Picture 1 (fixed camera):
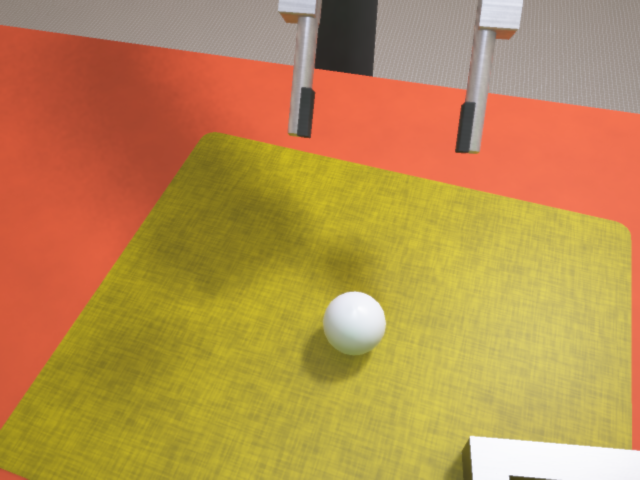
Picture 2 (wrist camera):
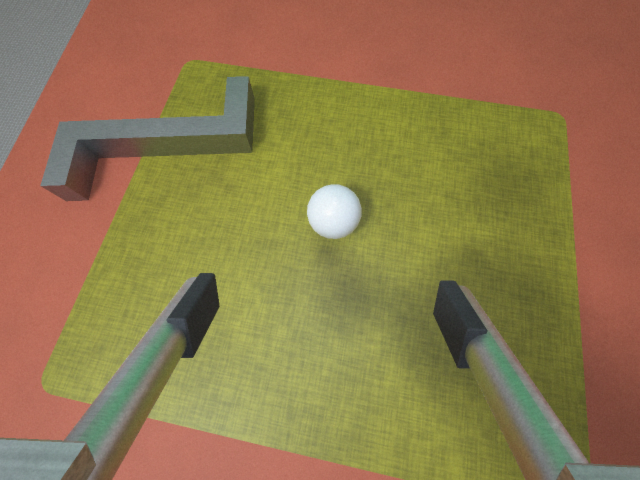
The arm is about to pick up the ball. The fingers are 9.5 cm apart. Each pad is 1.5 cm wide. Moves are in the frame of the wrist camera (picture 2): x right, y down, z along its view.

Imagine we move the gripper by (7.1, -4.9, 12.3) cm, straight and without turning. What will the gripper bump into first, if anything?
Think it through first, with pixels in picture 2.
Path of the gripper's tip: (325, 294) to (408, 208)
Height above the table: 11.2 cm to 1.2 cm
After 11.3 cm, a finger hits the ball at (330, 219).
Answer: The ball

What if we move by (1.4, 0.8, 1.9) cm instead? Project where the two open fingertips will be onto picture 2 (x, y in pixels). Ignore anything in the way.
(259, 299) and (450, 305)

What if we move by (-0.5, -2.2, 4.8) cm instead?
(235, 240) and (397, 244)

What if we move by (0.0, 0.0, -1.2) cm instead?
(208, 295) and (446, 303)

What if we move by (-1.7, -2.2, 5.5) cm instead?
(219, 240) and (375, 244)
